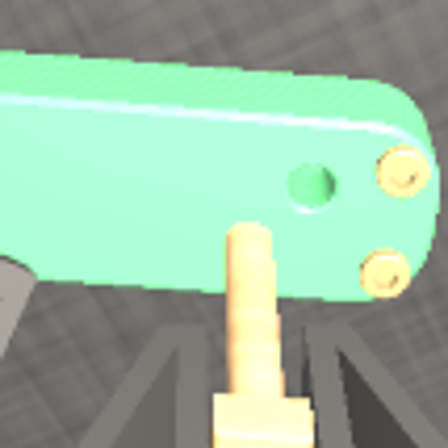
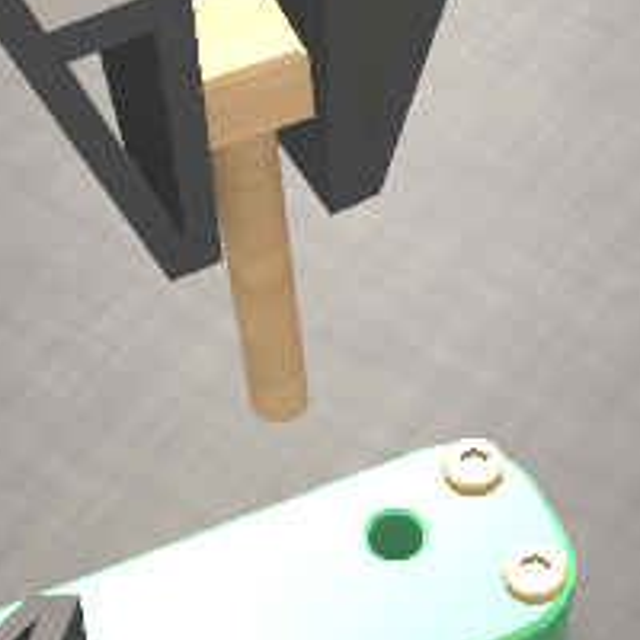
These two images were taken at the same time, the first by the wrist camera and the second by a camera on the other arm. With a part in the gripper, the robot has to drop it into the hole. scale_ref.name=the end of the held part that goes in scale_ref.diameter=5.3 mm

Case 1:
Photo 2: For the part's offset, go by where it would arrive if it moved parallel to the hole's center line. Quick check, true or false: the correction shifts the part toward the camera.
True

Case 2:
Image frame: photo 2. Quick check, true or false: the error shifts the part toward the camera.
False

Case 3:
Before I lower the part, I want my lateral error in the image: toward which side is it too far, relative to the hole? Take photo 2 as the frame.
The left.

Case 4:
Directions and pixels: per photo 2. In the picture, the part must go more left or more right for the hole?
More right

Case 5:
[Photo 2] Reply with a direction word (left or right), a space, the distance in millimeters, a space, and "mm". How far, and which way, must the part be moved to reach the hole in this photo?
right 9.9 mm
